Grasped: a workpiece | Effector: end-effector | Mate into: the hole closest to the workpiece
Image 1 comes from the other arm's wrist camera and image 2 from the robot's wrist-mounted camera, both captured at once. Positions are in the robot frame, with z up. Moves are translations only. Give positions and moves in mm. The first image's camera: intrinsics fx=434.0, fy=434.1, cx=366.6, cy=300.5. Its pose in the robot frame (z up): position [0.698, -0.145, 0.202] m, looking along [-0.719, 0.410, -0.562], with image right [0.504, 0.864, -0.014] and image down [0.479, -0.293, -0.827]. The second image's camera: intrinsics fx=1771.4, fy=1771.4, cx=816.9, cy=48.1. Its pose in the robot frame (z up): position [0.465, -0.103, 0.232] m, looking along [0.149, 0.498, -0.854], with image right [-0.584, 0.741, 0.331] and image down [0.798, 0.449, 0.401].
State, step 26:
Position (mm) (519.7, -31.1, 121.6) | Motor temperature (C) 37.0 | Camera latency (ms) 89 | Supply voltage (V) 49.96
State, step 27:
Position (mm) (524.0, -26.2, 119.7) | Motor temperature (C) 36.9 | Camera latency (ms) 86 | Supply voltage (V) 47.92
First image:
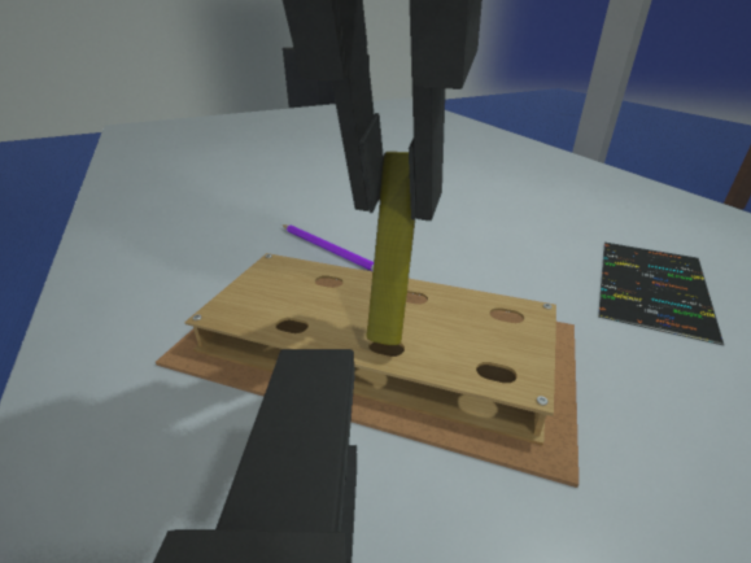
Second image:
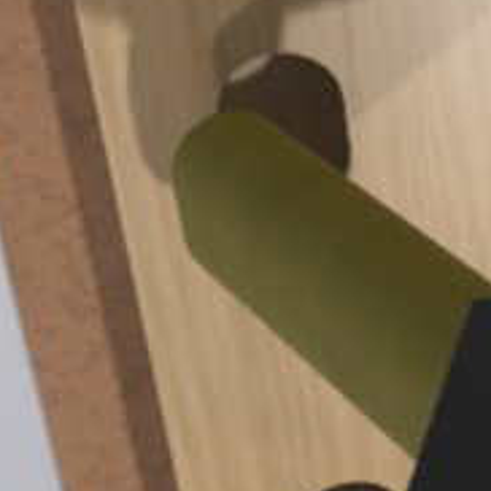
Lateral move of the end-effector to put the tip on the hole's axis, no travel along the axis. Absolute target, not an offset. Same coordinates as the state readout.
(519.5, -21.4, 119.7)
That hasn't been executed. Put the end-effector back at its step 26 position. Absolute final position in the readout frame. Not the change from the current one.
(519.7, -31.1, 121.6)
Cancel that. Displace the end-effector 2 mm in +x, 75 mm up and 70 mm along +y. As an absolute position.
(526.0, 43.8, 194.7)
